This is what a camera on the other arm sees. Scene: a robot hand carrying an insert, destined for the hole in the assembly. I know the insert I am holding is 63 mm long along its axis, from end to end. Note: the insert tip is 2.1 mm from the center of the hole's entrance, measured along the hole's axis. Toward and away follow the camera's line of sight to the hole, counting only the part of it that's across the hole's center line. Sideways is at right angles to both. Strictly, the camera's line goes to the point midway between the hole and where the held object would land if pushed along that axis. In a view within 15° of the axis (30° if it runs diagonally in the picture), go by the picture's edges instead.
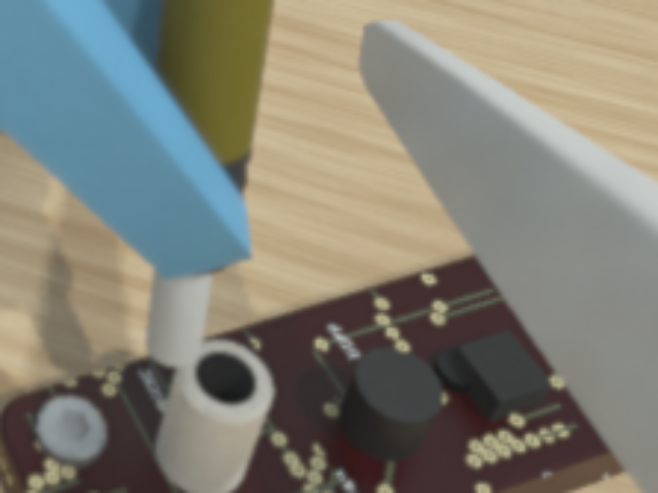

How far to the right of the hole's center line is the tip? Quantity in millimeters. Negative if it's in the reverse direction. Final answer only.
-4.4

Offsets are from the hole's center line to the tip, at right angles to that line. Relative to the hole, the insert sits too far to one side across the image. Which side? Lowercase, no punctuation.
left

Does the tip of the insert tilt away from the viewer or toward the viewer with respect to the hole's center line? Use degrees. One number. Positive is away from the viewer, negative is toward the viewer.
-10

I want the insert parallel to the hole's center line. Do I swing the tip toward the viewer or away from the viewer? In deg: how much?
away, 10 degrees

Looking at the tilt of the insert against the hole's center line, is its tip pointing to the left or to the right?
right

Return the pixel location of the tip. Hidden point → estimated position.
[172, 346]

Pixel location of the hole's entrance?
[225, 378]

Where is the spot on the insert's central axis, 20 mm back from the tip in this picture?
[199, 141]

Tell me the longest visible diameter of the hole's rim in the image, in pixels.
66 px

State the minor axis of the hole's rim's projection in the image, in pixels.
51 px

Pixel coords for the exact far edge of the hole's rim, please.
[232, 353]

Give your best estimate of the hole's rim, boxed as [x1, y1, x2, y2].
[194, 351, 256, 405]

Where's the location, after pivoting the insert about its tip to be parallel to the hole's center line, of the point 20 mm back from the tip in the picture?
[217, 182]

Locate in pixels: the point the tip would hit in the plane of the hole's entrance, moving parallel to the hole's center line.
[168, 361]
